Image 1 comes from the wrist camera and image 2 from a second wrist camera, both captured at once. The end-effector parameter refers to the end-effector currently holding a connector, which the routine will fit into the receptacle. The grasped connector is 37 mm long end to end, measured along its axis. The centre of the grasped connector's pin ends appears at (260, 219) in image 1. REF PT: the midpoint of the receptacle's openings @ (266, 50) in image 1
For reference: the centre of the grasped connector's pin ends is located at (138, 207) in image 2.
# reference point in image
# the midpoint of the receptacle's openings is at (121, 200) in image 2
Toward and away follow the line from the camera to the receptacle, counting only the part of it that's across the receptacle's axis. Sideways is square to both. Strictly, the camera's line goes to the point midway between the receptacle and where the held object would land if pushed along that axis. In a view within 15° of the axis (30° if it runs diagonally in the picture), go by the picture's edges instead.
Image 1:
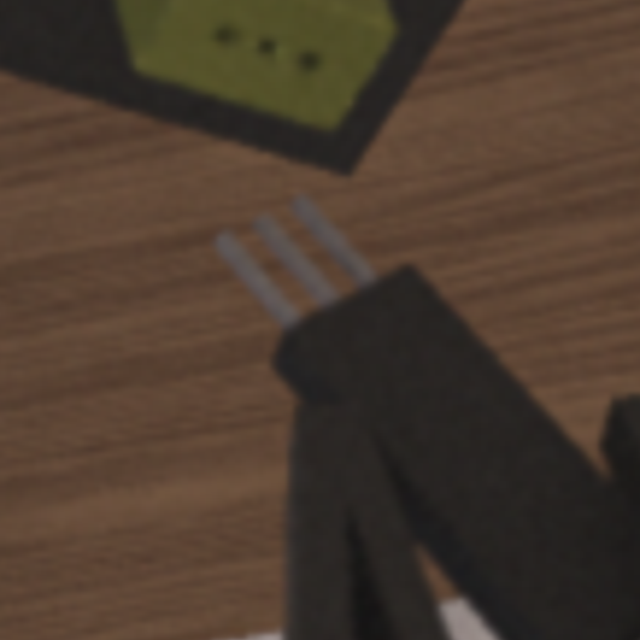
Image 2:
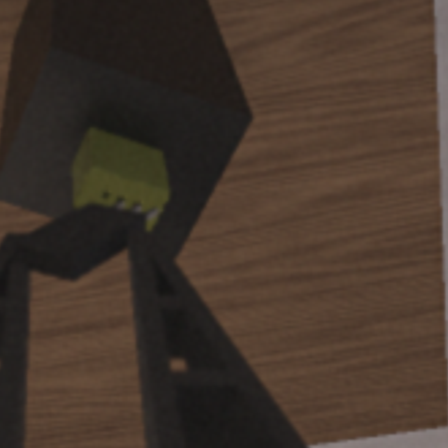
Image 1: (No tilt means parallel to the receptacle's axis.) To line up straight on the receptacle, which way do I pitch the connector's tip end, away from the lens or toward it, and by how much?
Away from the lens, 25°
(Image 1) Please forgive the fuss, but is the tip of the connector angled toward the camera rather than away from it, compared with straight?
Yes
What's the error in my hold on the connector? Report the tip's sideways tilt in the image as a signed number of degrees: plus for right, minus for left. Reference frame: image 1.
-21°
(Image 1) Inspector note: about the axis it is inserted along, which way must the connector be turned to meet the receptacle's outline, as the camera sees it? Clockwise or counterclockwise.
clockwise
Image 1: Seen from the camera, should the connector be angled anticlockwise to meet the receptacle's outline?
No
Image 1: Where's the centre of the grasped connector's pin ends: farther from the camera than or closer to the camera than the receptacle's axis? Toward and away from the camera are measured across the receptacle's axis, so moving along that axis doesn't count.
Farther
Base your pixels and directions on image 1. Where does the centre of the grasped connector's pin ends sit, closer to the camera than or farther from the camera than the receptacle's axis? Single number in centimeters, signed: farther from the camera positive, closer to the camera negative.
0.5
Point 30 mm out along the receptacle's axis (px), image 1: (368, 321)
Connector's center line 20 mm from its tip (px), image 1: (447, 436)
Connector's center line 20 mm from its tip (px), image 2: (90, 234)
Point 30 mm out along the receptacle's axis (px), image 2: (128, 286)
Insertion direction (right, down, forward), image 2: [0.07, -0.51, 0.86]
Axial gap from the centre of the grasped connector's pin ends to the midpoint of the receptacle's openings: 1.3 cm
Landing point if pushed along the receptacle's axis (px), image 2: (134, 174)
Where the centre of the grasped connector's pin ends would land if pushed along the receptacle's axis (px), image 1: (225, 114)
